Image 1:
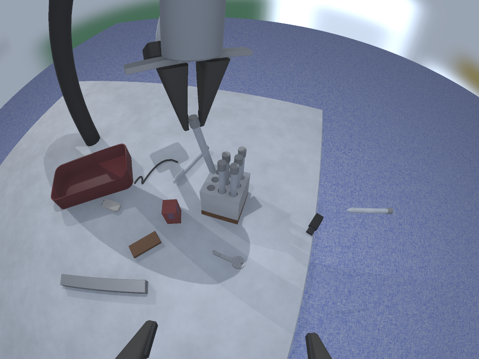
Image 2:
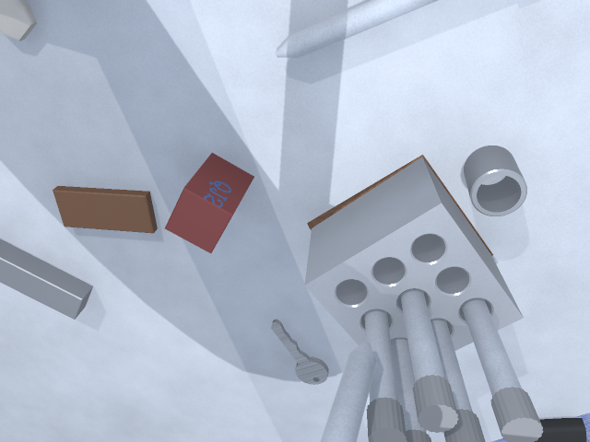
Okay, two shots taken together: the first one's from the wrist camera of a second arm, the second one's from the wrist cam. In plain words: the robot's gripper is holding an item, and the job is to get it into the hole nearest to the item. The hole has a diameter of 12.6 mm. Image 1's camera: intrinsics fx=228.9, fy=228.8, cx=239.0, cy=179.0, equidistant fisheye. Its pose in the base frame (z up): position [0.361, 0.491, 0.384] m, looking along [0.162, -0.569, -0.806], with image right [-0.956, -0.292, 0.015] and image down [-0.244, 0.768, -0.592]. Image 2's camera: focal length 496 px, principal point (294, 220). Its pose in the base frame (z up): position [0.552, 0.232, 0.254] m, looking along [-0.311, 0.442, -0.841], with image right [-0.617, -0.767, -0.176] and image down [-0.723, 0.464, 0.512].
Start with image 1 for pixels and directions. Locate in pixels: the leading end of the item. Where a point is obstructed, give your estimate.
(213, 173)
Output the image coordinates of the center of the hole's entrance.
(211, 187)
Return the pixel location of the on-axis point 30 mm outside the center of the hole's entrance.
(210, 173)
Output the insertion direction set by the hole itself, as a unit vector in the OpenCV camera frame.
[-0.05, 0.68, 0.74]
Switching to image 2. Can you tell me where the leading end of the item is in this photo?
(366, 344)
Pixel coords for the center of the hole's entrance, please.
(351, 293)
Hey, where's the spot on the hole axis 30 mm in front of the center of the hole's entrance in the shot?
(352, 343)
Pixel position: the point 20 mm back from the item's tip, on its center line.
(355, 384)
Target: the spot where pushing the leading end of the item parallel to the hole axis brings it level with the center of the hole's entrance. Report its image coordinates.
(363, 296)
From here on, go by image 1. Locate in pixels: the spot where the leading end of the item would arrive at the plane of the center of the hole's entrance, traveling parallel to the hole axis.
(214, 186)
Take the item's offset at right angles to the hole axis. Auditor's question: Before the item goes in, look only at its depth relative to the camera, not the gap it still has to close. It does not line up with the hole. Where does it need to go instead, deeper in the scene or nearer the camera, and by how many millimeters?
Nearer the camera, 1 mm
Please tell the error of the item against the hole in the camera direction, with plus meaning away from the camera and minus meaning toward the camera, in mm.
+1 mm
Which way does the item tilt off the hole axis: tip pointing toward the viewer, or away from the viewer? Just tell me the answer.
away
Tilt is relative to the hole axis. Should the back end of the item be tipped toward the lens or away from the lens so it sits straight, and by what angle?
Away from the lens, 6°
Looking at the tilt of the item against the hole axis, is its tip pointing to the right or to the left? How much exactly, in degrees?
12 degrees right
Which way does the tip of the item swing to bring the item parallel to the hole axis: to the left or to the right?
left
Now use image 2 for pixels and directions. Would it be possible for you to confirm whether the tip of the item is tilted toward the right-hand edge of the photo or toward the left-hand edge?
It is tilted toward the right-hand edge.
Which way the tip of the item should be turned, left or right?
It should be turned to the left.
